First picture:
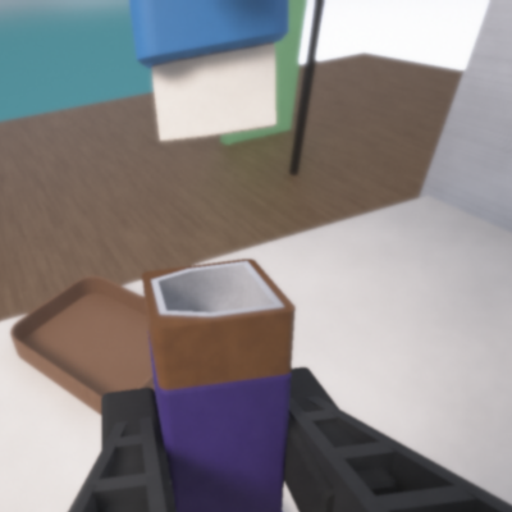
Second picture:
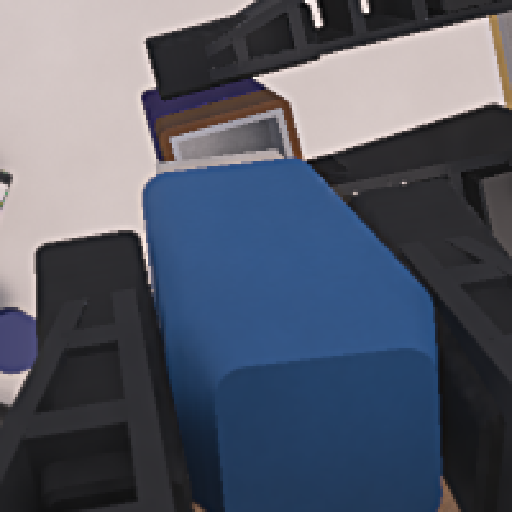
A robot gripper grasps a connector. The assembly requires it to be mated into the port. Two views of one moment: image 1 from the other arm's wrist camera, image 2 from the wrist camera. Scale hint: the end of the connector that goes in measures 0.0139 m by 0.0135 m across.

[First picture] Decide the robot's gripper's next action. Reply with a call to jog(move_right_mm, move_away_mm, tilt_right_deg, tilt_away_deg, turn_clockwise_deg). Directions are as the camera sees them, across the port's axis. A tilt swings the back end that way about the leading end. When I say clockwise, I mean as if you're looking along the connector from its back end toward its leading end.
jog(-1.0, -5.8, 3, -1, -8)
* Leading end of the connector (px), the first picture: (212, 129)
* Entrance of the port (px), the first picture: (209, 288)
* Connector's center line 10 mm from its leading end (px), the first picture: (206, 42)
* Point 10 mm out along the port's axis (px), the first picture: (207, 220)
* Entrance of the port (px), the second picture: (238, 176)
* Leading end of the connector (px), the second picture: (220, 211)
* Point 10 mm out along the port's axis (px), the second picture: (252, 194)
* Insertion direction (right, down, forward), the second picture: [-0.04, -0.15, 0.99]
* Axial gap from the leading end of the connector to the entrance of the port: 20.5 mm
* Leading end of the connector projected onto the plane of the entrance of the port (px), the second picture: (197, 171)
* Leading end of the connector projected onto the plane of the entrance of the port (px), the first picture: (216, 272)
